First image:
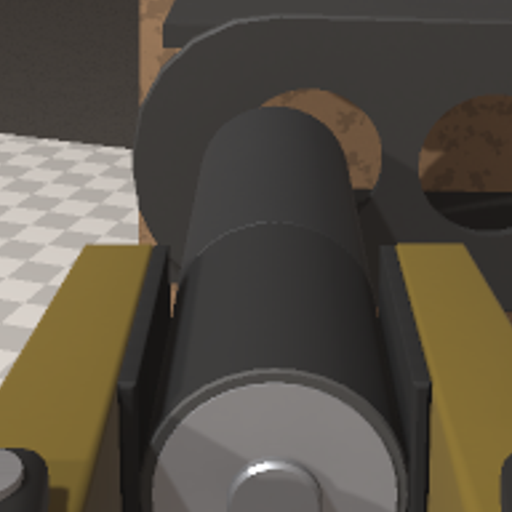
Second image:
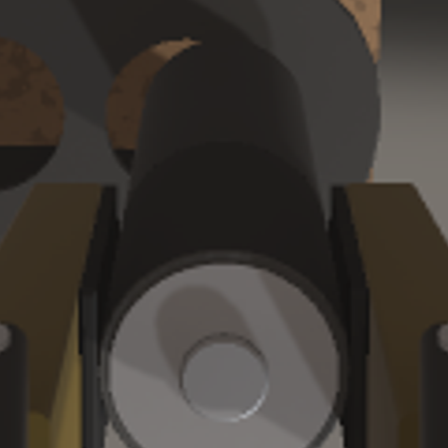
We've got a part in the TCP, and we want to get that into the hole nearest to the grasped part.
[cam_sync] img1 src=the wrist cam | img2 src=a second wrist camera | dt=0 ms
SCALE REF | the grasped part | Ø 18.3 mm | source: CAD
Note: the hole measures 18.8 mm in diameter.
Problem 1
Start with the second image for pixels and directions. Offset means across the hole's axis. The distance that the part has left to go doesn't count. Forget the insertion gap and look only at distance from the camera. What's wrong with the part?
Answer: Too close to the camera.
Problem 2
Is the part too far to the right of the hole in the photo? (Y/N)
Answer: Y
